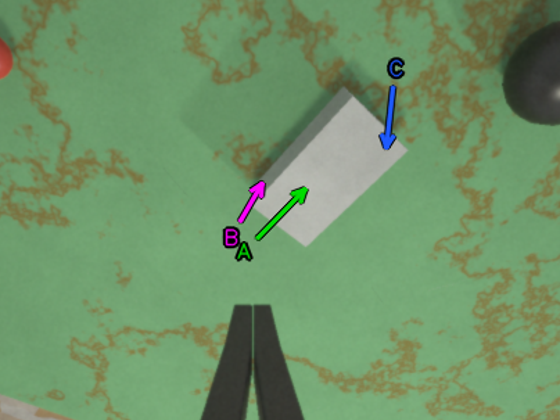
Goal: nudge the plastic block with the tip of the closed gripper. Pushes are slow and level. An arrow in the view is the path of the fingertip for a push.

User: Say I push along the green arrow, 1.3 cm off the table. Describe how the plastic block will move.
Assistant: It slides along with almost no turn.
